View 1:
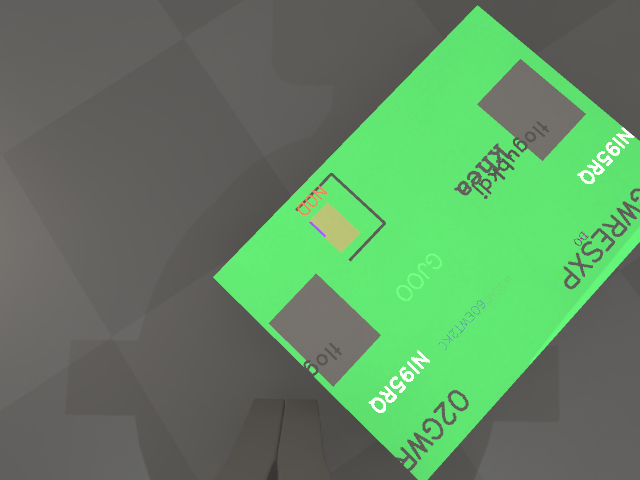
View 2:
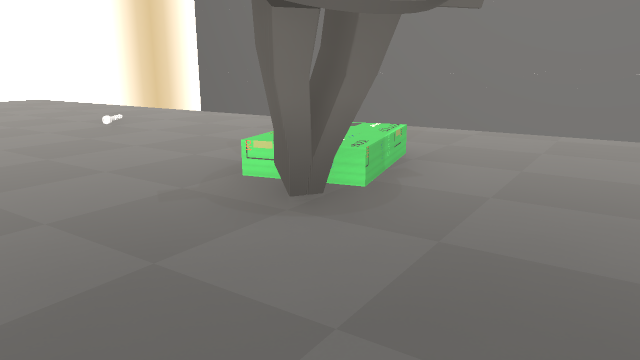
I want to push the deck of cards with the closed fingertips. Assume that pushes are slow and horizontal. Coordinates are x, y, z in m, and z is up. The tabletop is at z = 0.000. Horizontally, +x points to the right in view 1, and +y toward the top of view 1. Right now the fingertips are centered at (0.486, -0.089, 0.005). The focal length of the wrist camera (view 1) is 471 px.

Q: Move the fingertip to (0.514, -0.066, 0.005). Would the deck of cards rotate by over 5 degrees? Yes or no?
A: Yes

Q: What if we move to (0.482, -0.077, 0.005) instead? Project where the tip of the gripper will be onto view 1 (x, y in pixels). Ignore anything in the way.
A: (273, 386)
